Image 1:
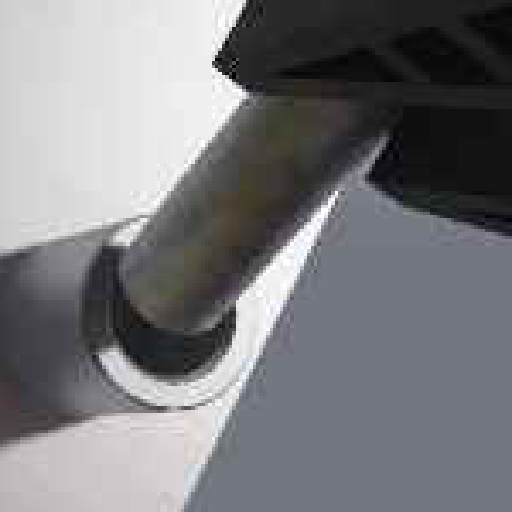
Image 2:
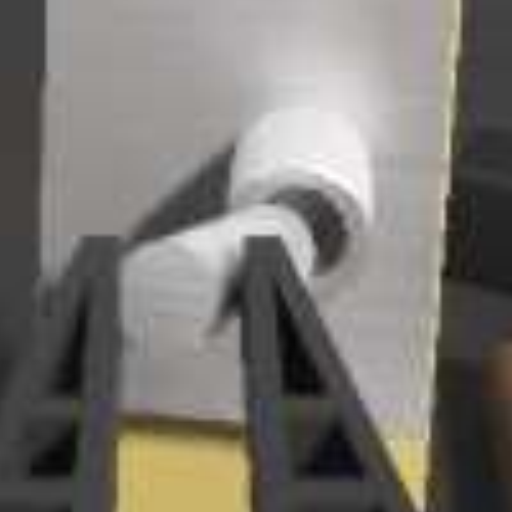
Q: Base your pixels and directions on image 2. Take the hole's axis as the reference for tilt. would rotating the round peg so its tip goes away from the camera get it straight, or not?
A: no
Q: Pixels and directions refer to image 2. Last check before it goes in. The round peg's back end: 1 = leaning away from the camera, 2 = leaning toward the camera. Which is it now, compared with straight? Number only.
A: 2
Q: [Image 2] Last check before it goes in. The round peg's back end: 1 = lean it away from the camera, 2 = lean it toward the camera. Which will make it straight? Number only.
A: 1
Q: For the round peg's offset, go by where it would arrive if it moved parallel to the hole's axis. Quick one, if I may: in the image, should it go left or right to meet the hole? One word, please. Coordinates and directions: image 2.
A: right
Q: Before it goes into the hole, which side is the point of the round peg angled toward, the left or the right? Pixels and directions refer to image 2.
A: It's angled toward the right.
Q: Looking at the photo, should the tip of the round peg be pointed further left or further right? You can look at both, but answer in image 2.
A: It should be pointed further left.
